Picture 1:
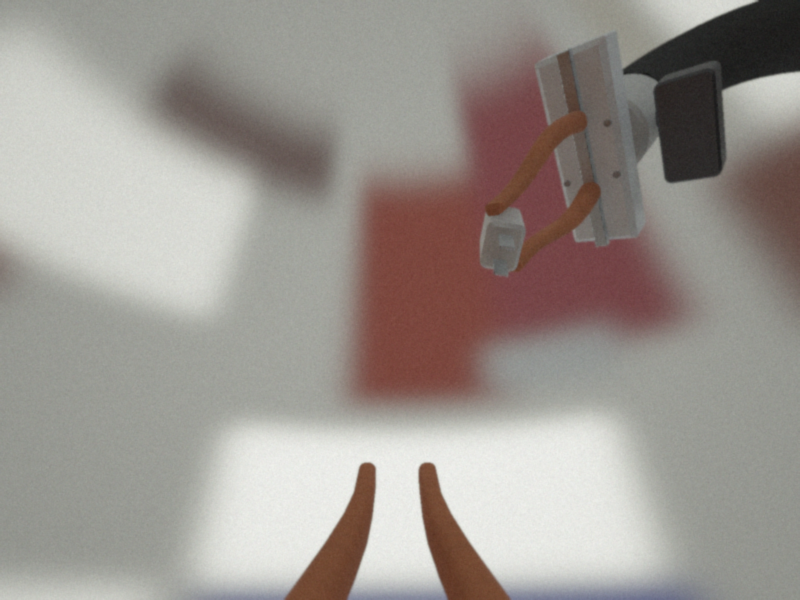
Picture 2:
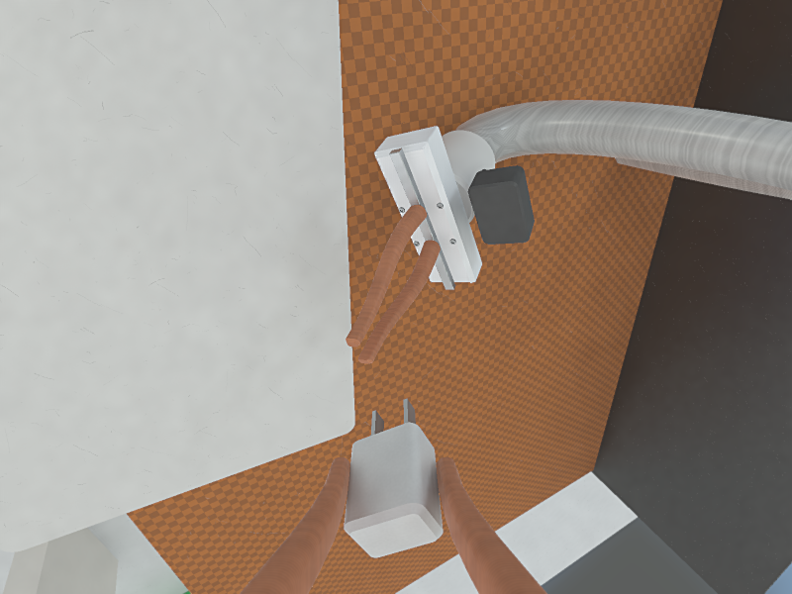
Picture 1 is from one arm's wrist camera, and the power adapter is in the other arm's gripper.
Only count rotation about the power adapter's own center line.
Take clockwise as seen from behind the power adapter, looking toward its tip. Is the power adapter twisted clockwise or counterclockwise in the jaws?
Counterclockwise
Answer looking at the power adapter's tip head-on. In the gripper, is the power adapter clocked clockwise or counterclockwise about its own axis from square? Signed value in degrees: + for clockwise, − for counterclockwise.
27.2
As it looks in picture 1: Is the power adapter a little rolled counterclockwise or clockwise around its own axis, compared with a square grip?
Clockwise
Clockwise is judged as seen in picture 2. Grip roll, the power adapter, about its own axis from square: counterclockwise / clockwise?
Counterclockwise
